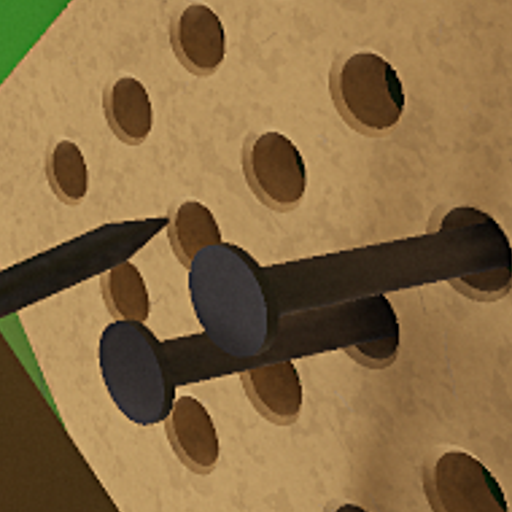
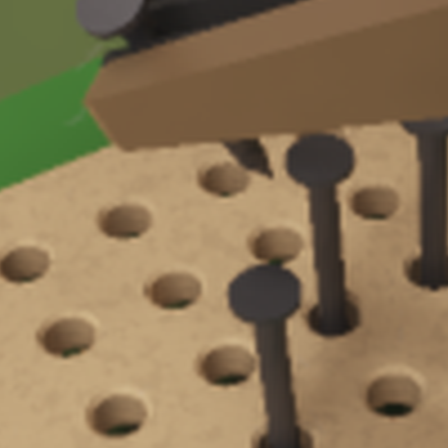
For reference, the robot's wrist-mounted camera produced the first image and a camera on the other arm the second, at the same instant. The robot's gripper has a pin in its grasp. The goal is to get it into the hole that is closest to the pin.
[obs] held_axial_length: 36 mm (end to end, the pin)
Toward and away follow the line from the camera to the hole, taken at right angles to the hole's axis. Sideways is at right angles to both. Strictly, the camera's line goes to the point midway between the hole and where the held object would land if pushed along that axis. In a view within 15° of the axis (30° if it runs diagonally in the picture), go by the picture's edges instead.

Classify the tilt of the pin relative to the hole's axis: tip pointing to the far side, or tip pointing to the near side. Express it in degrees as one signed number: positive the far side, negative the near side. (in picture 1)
-22.2

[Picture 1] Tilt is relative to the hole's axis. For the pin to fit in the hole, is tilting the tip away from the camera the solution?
Yes

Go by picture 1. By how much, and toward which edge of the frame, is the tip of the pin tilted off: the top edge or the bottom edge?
13.0° toward the top edge

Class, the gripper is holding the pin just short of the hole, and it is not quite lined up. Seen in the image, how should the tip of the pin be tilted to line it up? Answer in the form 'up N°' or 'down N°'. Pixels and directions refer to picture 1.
down 13.0°

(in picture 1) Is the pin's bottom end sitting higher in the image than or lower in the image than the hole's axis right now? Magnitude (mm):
lower, 2.6 mm

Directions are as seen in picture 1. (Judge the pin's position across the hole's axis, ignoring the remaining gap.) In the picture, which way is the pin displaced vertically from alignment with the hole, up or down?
Down
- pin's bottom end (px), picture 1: [167, 219]
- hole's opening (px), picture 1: [273, 168]
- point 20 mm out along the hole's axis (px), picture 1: [88, 198]
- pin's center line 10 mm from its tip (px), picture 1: [61, 267]
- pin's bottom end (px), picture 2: [271, 176]
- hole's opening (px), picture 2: [277, 241]
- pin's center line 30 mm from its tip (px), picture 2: [140, 32]
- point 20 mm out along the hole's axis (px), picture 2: [261, 110]
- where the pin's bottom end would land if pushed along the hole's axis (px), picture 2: [281, 257]
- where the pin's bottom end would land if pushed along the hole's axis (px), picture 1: [282, 199]

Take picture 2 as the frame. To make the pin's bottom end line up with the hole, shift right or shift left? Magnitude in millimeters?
left, 0.2 mm

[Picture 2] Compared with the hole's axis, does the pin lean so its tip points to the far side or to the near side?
far side

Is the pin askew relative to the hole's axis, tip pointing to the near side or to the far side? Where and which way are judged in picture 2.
far side

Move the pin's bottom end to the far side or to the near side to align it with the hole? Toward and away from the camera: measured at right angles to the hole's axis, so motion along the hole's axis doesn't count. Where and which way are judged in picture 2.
far side

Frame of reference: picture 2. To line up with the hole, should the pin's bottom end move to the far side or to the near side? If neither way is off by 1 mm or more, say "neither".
far side
